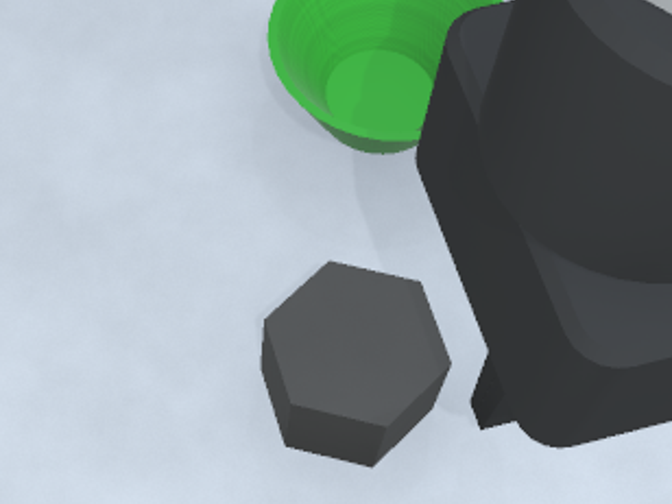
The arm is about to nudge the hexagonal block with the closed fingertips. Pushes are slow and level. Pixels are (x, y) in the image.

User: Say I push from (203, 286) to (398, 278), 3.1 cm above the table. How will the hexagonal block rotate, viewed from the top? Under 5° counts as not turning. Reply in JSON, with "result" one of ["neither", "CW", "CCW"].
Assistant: {"result": "CW"}
